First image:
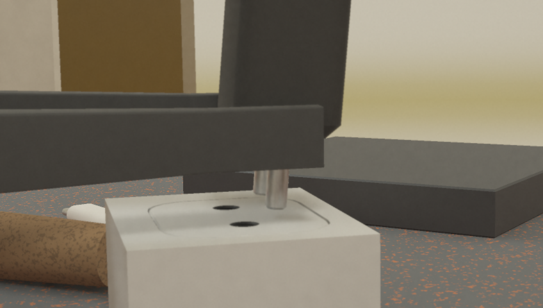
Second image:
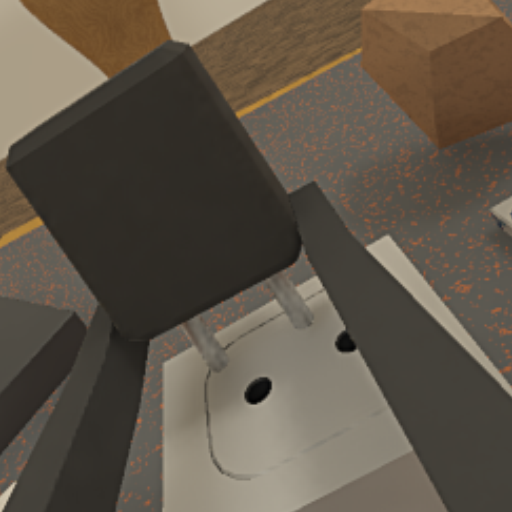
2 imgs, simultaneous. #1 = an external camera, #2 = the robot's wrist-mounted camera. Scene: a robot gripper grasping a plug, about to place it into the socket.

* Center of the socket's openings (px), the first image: (234, 215)
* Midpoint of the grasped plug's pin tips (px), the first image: (268, 201)
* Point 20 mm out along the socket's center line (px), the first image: (232, 116)
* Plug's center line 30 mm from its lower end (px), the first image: (279, 57)
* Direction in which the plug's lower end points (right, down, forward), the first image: [-0.07, 0.99, 0.10]
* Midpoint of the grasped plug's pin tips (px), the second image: (262, 344)
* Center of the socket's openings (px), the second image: (303, 365)
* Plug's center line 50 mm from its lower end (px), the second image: (118, 132)
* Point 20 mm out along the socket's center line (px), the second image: (244, 280)
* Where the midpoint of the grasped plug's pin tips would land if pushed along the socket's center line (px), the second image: (266, 350)
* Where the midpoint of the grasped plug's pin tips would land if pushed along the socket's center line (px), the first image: (268, 208)
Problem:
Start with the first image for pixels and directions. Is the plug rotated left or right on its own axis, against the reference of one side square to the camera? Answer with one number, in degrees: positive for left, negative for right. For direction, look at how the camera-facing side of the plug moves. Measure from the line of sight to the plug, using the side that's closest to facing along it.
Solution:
-9
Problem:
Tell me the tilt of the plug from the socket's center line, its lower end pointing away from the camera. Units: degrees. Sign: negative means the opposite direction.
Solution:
-1
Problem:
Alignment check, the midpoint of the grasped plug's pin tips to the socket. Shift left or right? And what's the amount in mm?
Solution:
Left, 7.0 mm
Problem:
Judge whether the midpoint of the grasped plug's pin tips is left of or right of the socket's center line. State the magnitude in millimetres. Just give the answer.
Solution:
Right, 7.0 mm
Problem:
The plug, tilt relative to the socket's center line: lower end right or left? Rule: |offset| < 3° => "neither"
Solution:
Left
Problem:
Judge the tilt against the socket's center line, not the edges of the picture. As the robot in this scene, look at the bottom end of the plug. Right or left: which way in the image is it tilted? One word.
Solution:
left
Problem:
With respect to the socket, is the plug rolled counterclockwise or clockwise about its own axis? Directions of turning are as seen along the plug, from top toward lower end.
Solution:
Clockwise
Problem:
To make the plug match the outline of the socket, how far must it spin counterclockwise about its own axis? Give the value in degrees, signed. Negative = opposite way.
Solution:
5
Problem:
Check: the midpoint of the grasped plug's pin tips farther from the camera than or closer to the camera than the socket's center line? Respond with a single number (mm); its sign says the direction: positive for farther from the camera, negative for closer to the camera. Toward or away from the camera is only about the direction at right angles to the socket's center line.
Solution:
7.7
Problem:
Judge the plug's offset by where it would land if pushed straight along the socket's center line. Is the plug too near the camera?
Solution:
No
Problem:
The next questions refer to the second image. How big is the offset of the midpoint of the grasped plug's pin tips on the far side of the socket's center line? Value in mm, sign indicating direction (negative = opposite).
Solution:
9.6
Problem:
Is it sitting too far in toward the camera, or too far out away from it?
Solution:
Too far out away from it
